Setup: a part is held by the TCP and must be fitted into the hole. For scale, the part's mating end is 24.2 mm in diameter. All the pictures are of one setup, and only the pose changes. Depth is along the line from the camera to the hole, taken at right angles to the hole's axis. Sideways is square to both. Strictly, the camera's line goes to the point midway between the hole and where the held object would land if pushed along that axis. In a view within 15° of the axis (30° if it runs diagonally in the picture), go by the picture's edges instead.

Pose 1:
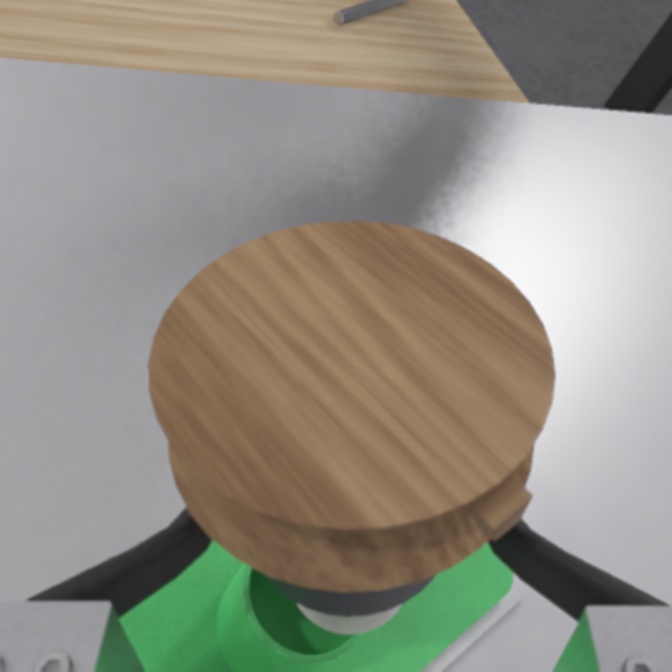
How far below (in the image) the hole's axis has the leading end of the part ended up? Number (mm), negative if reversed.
-1.2
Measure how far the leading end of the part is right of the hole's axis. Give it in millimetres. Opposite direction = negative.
+6.5
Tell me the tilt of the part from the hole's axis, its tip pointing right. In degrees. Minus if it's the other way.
+18.6
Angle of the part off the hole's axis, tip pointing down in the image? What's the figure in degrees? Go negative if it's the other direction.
+6.7
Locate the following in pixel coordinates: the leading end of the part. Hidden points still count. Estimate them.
[349, 573]
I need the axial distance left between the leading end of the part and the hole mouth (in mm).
6.3

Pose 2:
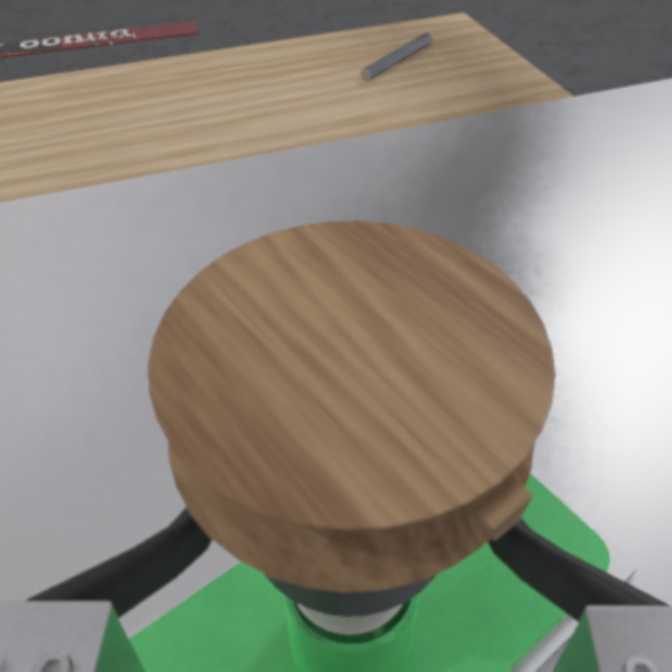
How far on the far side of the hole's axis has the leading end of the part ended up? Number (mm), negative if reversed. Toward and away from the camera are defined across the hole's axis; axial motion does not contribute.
+0.2
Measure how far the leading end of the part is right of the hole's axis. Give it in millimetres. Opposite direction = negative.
-0.4
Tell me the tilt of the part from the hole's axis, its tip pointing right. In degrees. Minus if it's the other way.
+0.1
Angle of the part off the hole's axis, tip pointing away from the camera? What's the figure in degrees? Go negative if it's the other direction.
0.0
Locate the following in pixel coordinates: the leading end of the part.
[350, 573]
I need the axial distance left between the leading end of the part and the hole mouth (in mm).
1.6

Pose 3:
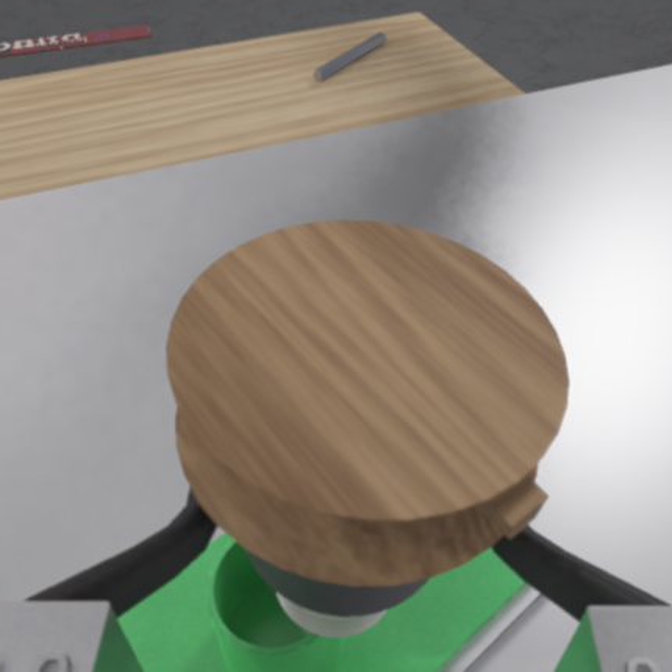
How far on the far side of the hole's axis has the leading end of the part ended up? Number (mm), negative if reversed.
-1.8
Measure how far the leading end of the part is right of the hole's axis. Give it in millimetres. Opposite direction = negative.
+11.8
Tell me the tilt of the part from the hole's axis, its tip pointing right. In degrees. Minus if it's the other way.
-4.7
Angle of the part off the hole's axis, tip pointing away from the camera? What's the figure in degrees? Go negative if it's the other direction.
-0.7
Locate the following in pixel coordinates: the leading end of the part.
[335, 577]
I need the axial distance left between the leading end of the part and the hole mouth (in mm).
2.7

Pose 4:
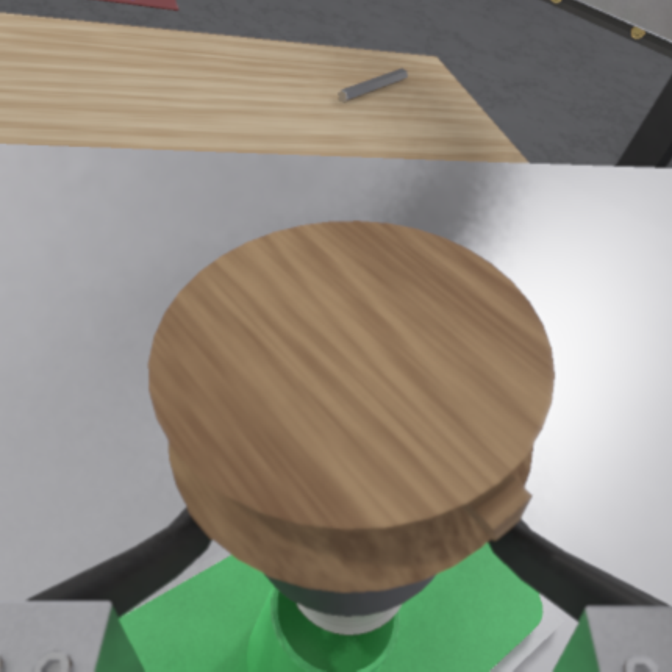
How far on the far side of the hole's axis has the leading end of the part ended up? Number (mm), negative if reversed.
+2.1
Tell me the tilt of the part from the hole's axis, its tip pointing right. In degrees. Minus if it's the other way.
+13.0
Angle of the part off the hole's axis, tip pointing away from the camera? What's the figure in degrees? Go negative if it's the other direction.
+8.1
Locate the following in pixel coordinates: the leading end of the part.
[349, 573]
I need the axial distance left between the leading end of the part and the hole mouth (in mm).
10.2
